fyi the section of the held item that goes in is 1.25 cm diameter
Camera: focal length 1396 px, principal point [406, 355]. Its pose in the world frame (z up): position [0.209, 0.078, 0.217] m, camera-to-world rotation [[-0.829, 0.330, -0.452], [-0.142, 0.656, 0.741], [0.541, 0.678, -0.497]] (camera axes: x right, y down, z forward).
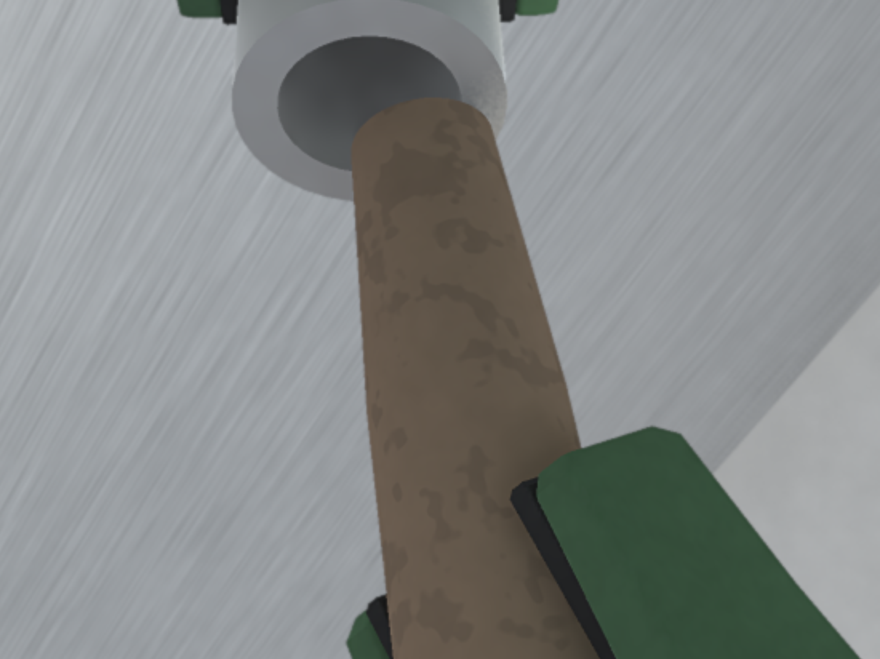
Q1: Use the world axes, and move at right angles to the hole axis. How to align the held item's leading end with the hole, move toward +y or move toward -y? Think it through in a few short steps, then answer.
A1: Move to the right ≈ -3.6 mm, along [-0.84, -0.16, 0.52]
Move away from the viewer ≈ -2.4 mm, along [-0.18, 0.98, 0.01]
y: -3.6 × -0.16 + -2.4 × 0.98 = -1.8 mm
Final answer: -y
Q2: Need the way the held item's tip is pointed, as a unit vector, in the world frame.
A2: [-0.41, -0.16, -0.90]
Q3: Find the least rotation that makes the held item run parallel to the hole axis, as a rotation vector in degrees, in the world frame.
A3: [4, 7, -3]
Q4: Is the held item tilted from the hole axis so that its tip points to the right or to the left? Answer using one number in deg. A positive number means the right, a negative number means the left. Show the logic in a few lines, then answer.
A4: Tip at [422, 146]
30 mm back along its center line: [491, 544]
If it were straight, that would be at [438, 525]
The difference has a component of 54.3 px to the right
At about 17.42 px/mm, that's 54.3 / 17.42 = 3.1 mm
Its tail end leans asin(3.1 / 30) = 6° that way, so its tip points to the left
Final answer: -6
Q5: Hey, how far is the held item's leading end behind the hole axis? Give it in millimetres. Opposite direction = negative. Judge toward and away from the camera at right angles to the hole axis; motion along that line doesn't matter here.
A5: +2.4
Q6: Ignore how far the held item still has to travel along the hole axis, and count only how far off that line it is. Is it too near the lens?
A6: No
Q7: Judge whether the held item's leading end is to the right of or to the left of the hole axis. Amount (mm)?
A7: right, 3.6 mm
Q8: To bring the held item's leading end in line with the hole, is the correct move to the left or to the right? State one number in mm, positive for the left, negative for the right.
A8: +3.6
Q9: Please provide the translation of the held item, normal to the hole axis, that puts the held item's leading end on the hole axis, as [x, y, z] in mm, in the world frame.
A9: [3.4, -1.8, -1.9]
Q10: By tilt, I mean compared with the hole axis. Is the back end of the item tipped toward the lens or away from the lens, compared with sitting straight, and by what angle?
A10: Away from the lens, 6°
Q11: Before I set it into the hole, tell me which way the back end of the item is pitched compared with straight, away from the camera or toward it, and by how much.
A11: Away from the camera by 6°
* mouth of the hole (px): [369, 107]
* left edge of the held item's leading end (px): [351, 154]
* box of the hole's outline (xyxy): [277, 36, 461, 172]
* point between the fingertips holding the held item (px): [497, 526]
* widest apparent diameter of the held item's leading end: 143 px
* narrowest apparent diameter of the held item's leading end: 91 px
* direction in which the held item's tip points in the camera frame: [-0.13, -0.85, 0.51]
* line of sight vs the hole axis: 43°
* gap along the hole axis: 1.4 mm
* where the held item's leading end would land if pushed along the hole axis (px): [421, 131]
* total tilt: 8°
